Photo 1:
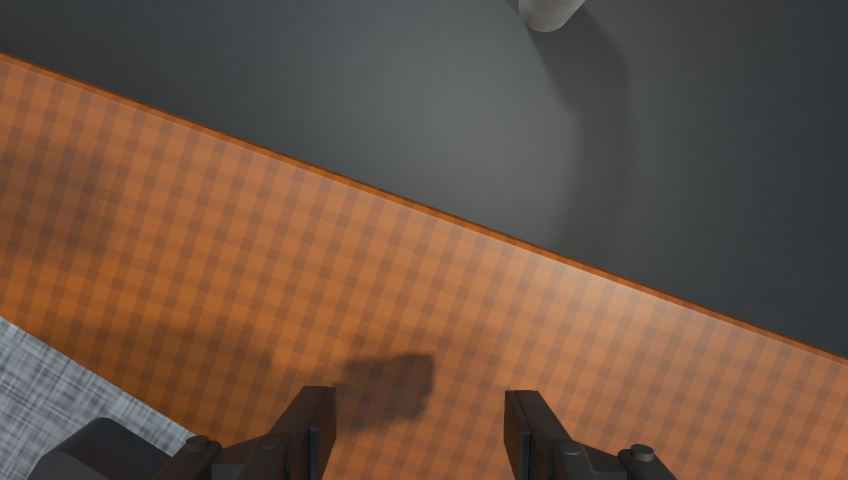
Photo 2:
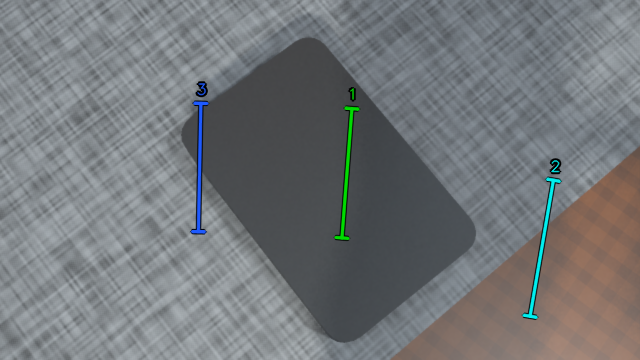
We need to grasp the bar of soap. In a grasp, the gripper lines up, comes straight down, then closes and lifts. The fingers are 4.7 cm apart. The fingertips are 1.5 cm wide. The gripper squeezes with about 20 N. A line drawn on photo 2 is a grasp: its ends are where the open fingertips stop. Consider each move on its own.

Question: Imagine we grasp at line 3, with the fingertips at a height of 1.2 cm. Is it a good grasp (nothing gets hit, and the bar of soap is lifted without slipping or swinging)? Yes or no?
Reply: No

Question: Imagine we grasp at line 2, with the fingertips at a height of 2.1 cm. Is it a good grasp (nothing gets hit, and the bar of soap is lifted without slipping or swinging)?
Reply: No.
